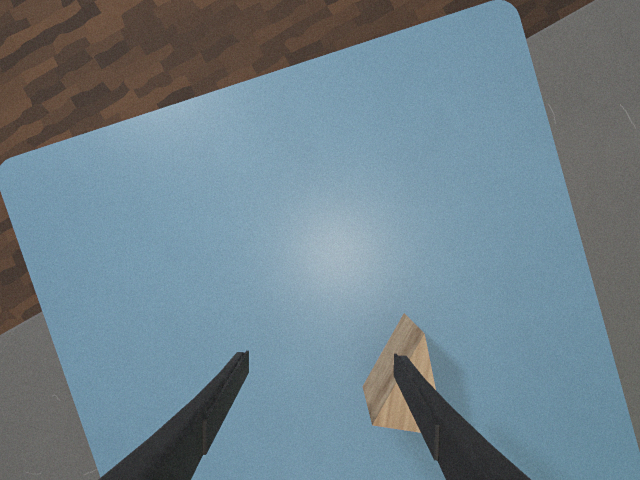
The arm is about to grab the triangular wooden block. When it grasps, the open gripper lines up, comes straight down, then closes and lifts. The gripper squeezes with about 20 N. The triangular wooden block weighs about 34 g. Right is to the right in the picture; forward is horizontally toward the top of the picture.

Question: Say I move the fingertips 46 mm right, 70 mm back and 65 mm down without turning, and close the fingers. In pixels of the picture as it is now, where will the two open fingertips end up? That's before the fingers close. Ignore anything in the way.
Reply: (341, 412) and (432, 414)

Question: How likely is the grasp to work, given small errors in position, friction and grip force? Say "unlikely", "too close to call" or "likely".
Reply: too close to call

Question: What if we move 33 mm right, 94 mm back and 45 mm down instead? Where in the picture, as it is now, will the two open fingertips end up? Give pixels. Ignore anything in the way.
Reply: (324, 471) and (425, 474)

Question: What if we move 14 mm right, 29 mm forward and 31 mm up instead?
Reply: (265, 321) and (467, 325)

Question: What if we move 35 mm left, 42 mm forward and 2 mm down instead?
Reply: (169, 265) and (312, 268)

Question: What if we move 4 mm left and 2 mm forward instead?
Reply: (240, 356) and (384, 359)

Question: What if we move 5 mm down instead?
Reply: (252, 355) and (390, 358)

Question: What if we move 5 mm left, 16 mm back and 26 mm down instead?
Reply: (253, 366) and (370, 368)

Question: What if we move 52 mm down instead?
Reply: (272, 320) and (371, 321)
